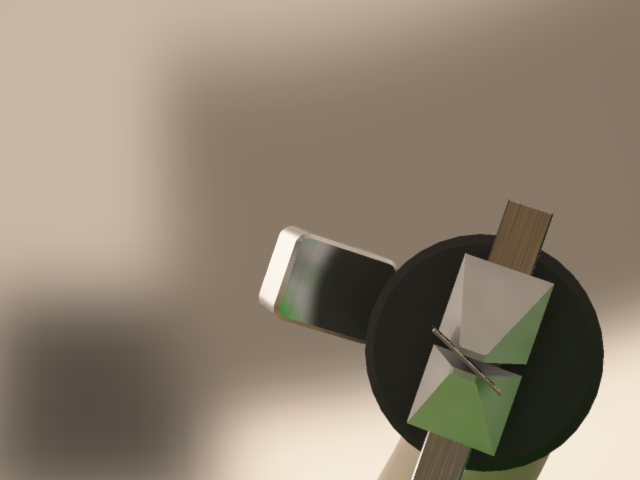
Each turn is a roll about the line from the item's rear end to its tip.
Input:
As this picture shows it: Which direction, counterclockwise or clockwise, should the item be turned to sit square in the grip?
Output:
Counterclockwise

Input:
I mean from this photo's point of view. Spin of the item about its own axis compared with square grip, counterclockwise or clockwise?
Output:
Clockwise
